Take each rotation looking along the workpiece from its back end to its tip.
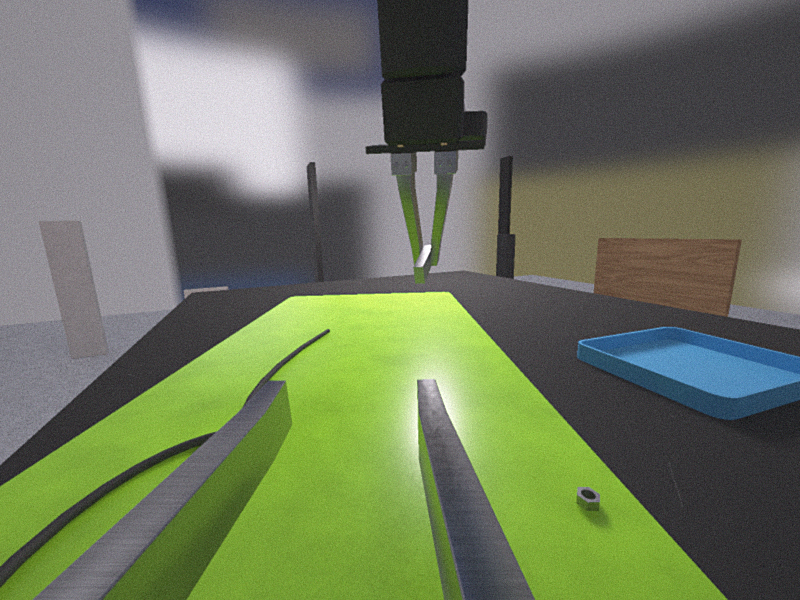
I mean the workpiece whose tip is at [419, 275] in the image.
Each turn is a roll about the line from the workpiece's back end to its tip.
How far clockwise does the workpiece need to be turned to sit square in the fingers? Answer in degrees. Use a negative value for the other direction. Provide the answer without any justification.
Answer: -6

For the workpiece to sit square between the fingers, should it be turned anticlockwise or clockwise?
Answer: anticlockwise

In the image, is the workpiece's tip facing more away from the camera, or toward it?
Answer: toward
